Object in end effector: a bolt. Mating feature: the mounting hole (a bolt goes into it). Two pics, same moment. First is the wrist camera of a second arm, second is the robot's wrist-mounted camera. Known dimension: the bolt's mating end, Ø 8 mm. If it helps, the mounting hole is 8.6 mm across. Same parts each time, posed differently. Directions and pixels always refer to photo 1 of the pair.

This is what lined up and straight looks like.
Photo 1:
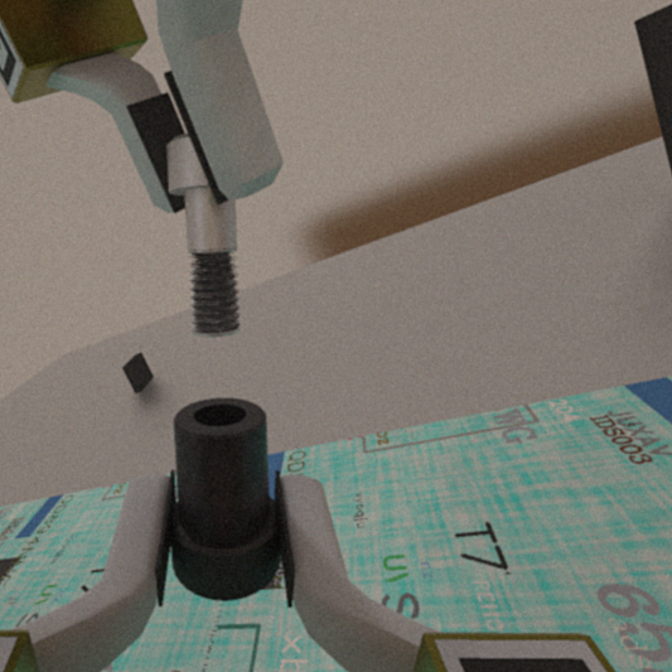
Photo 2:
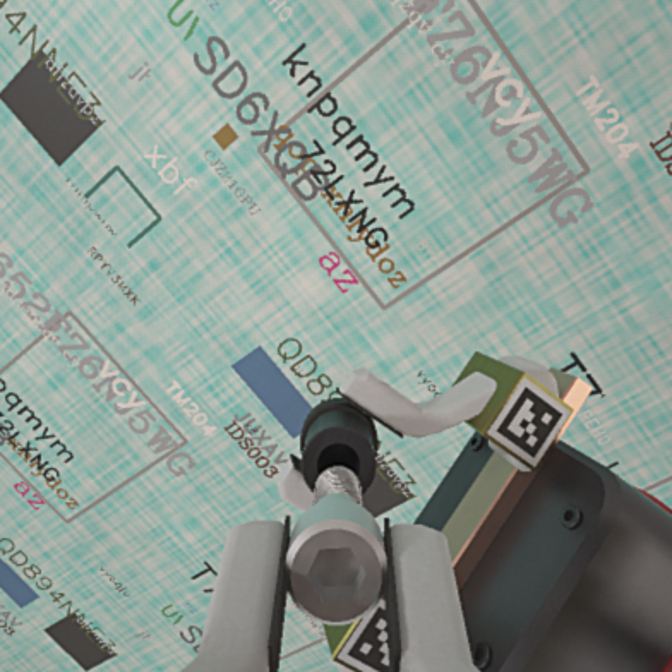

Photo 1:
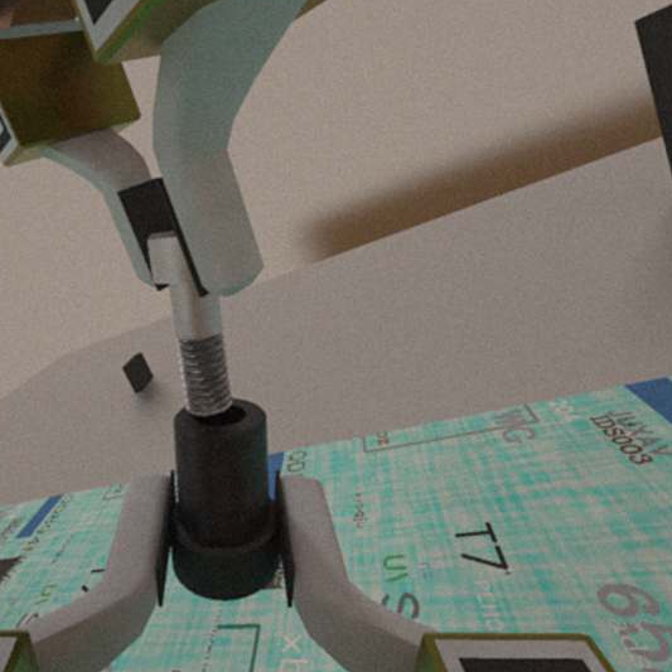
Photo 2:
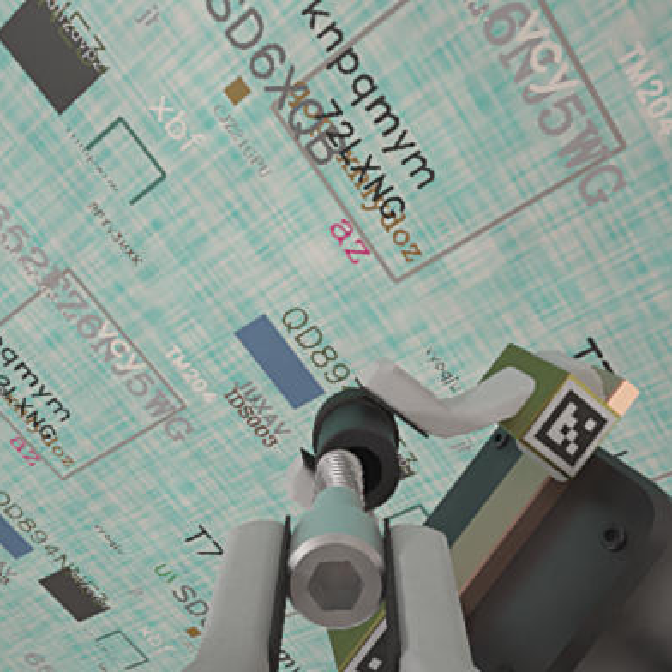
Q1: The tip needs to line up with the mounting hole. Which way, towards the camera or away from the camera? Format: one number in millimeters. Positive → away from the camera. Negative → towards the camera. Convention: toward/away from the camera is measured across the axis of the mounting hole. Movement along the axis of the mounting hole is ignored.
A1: -2.7
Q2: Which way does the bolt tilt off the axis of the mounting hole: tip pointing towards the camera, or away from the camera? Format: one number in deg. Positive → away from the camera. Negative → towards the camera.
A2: 3

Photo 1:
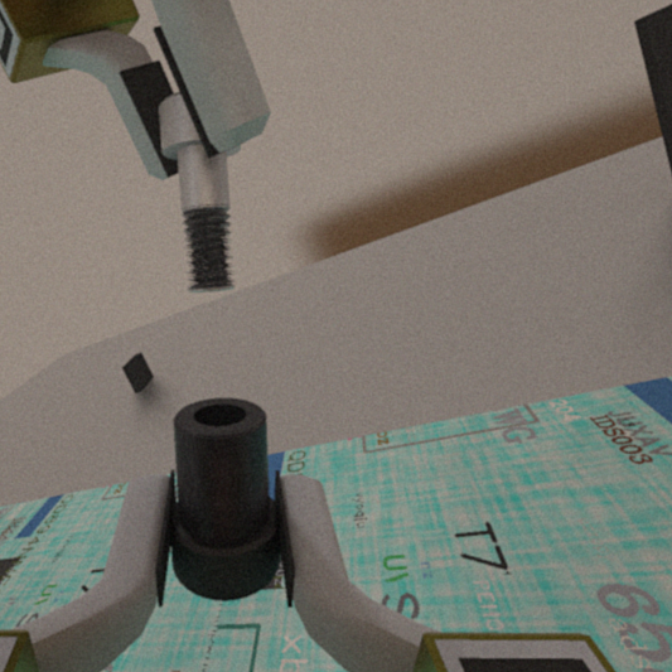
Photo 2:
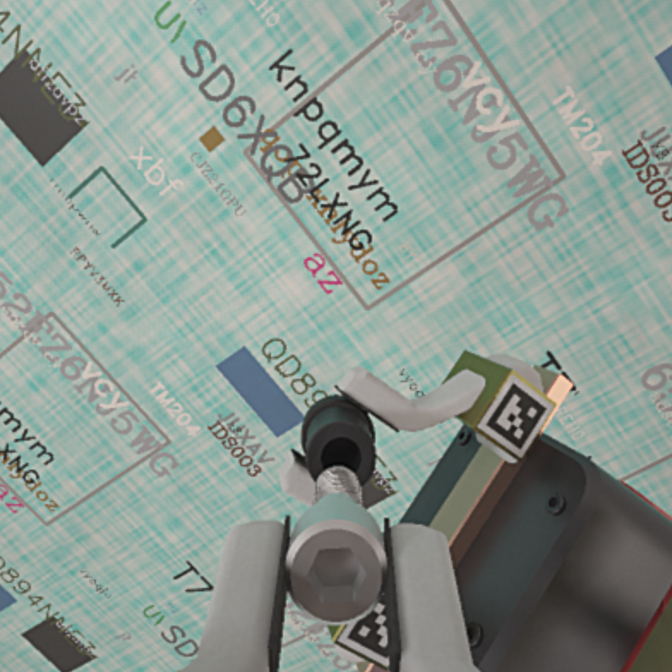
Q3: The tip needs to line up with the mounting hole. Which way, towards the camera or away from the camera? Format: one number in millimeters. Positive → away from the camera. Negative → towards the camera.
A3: -1.4
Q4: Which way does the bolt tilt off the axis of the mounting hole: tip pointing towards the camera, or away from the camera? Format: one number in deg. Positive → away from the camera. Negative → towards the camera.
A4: -2

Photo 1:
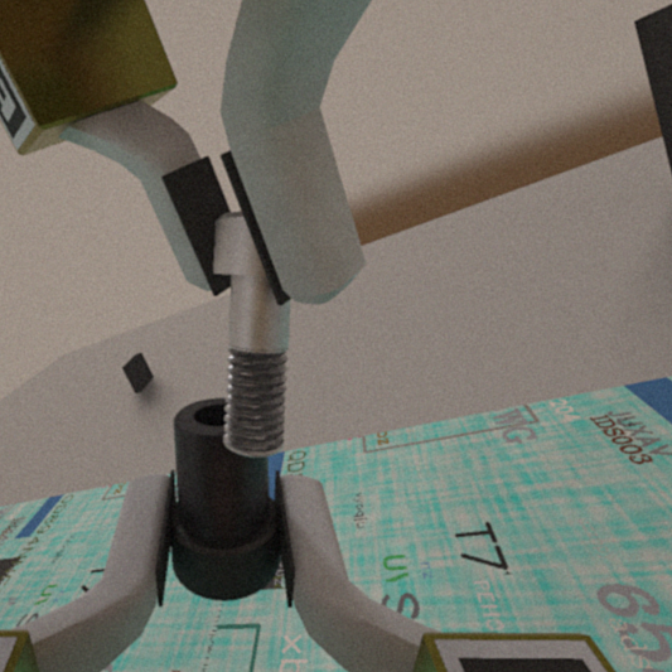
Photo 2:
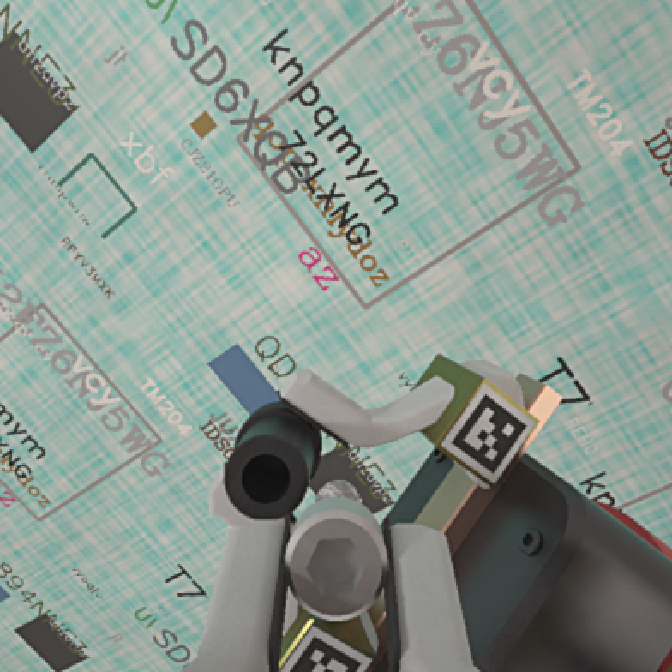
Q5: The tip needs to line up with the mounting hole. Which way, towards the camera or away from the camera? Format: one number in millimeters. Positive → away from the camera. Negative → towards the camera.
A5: 12.4
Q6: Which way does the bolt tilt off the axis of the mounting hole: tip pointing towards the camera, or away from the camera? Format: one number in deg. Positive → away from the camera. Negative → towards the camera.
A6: -4

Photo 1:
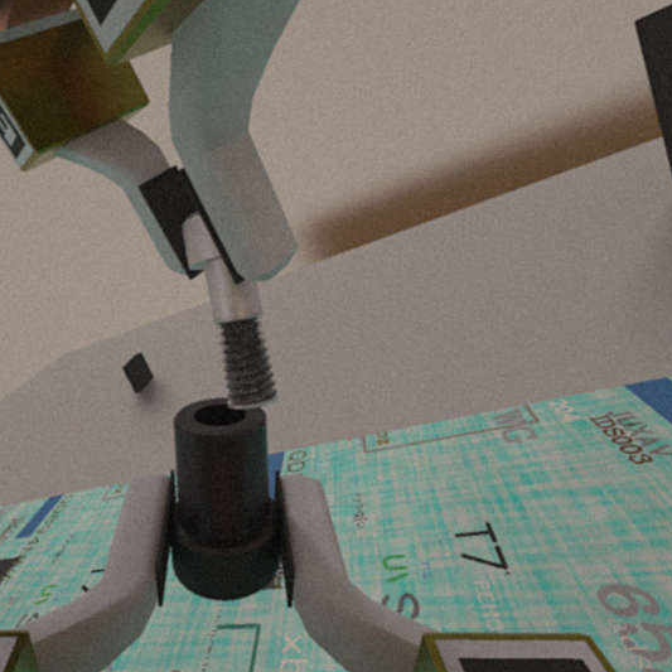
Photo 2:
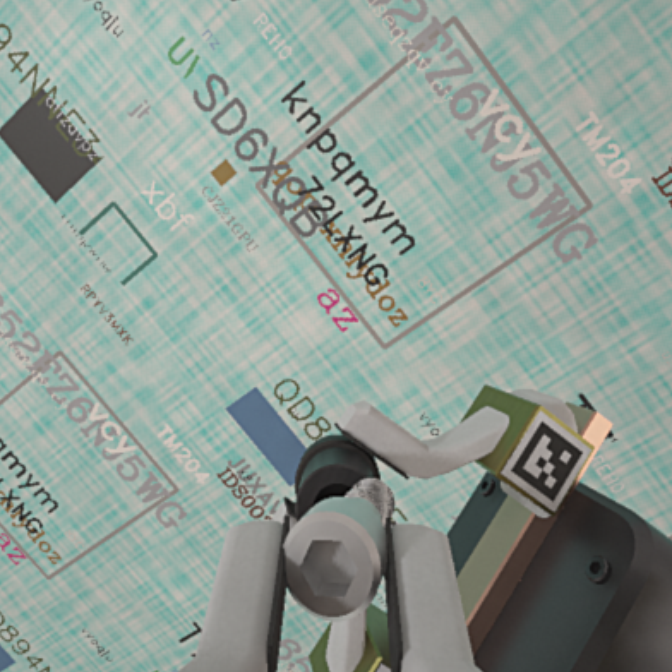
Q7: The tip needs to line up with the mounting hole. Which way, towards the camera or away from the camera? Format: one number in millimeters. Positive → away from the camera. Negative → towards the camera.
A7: 3.6
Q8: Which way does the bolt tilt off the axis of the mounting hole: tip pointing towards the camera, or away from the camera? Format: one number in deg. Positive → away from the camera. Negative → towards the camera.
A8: -11
